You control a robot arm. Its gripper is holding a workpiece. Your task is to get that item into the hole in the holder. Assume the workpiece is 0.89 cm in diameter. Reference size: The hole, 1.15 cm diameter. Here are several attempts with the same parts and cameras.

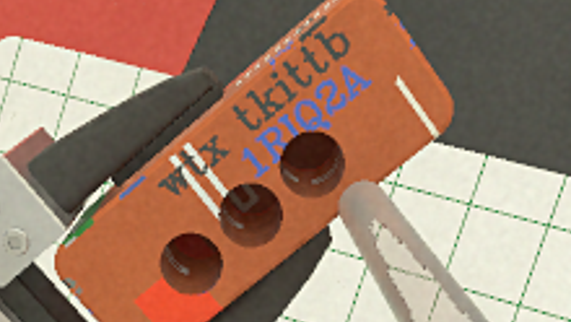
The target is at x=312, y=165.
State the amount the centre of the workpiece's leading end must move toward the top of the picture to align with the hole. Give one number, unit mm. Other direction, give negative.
6.9

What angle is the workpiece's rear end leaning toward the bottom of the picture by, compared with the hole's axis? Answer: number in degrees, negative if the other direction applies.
0

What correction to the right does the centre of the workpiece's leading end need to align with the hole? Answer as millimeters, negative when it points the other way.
-9.2

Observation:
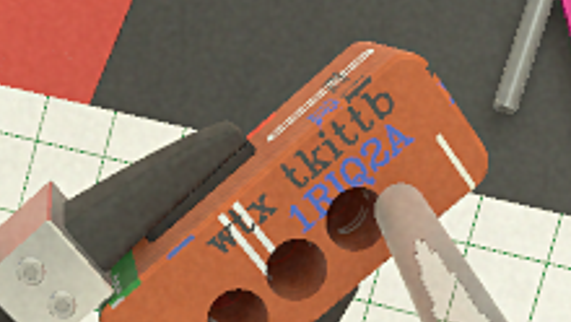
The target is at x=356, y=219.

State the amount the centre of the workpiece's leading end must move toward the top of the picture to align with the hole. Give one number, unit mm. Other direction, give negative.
-2.2

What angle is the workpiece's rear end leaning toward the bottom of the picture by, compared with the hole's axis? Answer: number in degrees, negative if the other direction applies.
0

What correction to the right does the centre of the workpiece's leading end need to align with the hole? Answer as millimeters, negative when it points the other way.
-7.0

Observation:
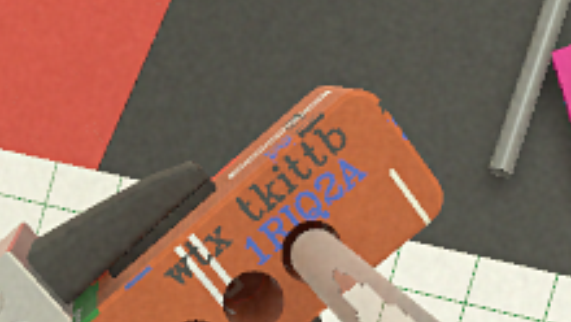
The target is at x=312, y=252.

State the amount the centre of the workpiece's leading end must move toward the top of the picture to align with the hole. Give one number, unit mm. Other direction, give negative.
-0.2

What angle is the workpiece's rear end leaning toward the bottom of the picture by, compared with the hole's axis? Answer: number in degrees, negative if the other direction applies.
0

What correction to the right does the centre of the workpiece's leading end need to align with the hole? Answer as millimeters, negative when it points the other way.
0.0

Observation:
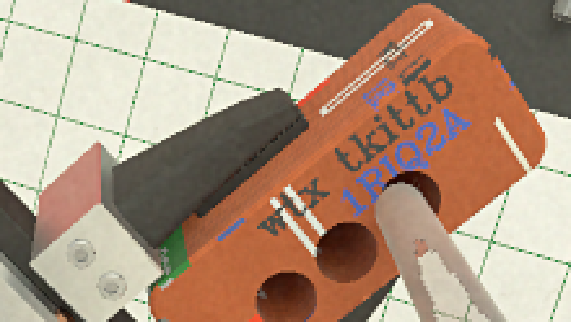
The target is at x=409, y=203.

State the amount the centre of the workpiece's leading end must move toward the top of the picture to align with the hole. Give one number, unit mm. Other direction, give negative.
0.7

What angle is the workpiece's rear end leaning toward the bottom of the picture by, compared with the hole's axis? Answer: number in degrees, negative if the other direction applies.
-7

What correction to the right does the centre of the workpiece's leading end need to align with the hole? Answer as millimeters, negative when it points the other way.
1.8

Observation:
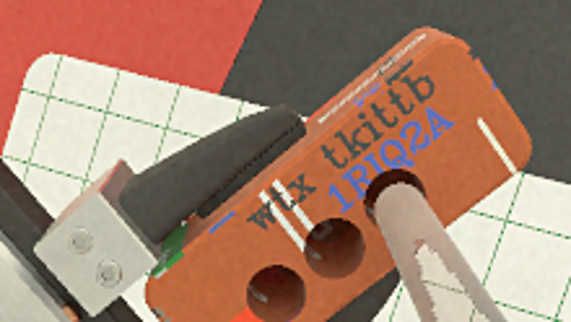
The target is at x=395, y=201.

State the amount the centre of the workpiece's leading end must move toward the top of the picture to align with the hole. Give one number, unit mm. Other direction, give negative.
0.0

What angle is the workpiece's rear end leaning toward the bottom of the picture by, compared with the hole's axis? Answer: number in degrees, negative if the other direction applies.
0

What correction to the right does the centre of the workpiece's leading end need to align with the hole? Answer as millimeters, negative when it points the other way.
0.0

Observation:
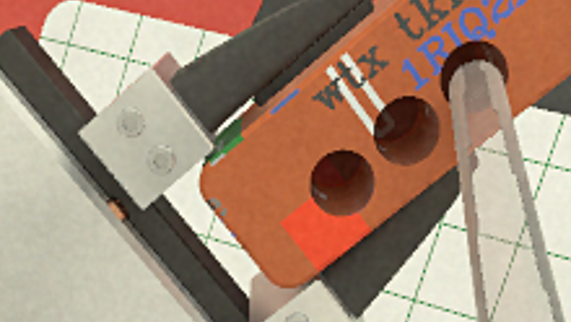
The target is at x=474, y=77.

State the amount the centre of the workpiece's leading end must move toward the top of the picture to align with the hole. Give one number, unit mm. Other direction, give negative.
1.6

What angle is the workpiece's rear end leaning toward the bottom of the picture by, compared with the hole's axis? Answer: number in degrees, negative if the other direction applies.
11

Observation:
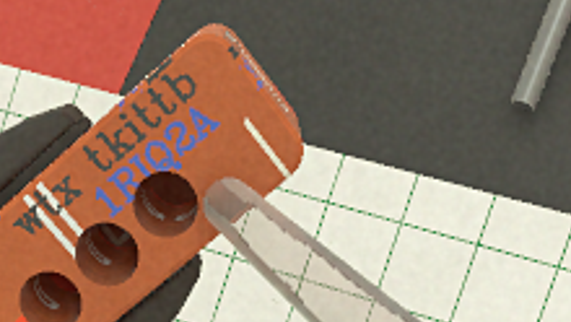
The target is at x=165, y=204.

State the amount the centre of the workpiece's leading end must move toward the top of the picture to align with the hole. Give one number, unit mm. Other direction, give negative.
-0.4

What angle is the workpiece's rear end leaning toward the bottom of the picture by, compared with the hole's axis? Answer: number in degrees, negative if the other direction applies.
1

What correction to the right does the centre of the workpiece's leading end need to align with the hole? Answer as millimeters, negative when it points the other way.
-11.0

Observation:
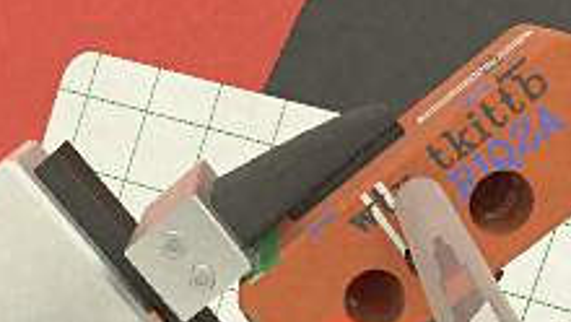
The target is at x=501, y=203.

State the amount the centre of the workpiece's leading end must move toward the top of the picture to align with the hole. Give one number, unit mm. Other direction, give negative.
-0.2

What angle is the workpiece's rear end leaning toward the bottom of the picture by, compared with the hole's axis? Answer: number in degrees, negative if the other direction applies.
1

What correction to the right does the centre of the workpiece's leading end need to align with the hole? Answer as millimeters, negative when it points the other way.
14.5
